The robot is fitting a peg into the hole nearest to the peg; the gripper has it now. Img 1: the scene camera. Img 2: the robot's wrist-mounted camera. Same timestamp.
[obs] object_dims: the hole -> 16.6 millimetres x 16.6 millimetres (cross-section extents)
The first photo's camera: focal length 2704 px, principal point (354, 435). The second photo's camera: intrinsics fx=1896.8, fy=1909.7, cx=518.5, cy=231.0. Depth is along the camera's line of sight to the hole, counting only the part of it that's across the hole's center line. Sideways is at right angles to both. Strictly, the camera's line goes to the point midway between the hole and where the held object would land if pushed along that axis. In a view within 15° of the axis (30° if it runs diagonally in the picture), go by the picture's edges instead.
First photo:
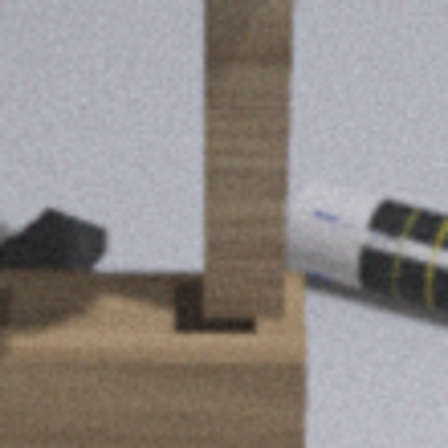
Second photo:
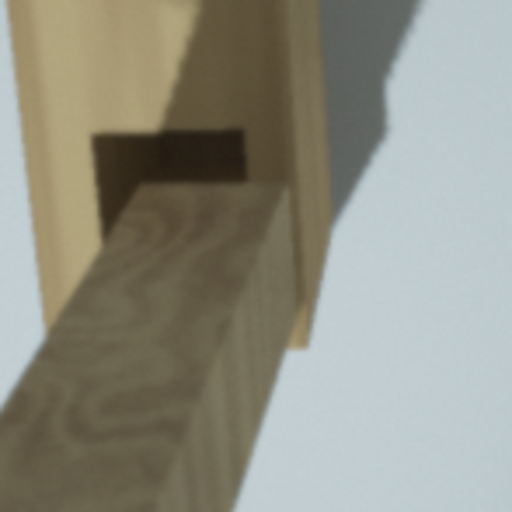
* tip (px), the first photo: (243, 292)
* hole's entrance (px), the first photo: (214, 308)
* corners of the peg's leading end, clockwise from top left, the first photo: (202, 267), (282, 268), (284, 318), (203, 317)
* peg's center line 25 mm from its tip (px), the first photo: (245, 191)
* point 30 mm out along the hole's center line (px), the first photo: (215, 182)
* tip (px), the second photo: (219, 253)
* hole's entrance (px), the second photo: (173, 204)
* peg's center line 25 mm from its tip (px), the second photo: (177, 344)
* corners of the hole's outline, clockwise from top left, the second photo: (89, 132), (244, 128), (255, 273), (104, 277)
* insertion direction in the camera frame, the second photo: [-0.02, -0.34, 0.94]
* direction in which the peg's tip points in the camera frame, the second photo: [0.02, -0.34, 0.94]
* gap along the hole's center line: 0 mm
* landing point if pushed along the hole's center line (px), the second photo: (220, 251)
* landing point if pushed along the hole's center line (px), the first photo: (243, 294)
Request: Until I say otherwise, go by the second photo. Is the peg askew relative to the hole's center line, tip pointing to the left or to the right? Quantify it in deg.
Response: 2 degrees right
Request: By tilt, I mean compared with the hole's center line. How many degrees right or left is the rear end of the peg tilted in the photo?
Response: 2° left.
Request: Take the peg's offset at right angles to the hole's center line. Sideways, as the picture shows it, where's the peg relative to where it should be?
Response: Too far right
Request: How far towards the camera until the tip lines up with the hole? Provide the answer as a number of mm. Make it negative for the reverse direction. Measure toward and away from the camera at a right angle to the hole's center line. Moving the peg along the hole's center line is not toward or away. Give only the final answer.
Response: +3
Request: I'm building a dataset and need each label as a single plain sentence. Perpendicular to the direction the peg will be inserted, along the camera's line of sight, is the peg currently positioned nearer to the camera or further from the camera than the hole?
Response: It is positioned further from the camera.
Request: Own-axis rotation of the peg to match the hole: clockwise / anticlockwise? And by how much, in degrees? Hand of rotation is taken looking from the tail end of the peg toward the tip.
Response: 0 degrees
